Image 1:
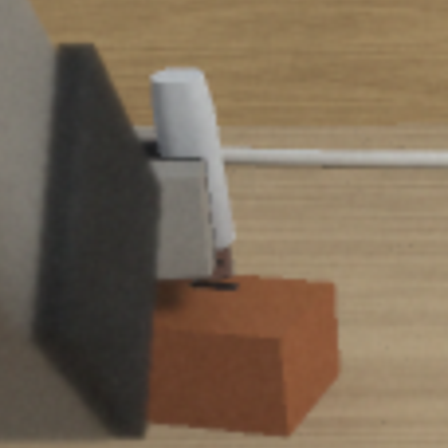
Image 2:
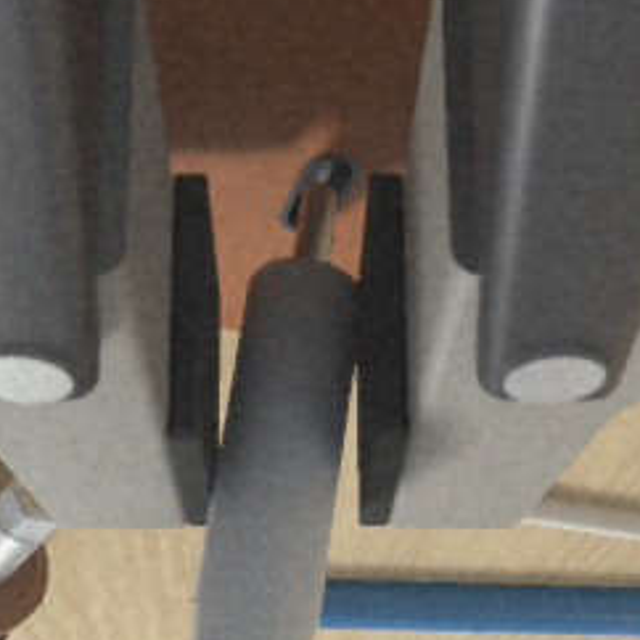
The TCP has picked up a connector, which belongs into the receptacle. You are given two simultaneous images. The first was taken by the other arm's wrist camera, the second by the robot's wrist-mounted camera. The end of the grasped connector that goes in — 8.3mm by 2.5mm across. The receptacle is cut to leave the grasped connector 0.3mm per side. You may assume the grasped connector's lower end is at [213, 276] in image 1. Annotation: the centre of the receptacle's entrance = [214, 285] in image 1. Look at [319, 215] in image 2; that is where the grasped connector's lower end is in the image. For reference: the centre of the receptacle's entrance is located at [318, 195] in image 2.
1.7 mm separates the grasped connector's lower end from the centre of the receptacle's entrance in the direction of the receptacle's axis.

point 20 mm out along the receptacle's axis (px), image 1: [202, 177]
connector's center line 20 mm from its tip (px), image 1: [194, 173]
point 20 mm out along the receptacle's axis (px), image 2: [319, 445]
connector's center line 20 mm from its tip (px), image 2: [280, 460]
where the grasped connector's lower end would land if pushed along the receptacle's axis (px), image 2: [318, 195]
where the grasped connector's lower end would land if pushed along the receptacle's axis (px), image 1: [214, 285]
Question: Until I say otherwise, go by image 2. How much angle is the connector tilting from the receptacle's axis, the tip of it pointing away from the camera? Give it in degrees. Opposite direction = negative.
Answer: +3
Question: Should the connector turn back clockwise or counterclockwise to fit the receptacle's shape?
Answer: clockwise
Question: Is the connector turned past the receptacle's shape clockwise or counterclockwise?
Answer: counterclockwise
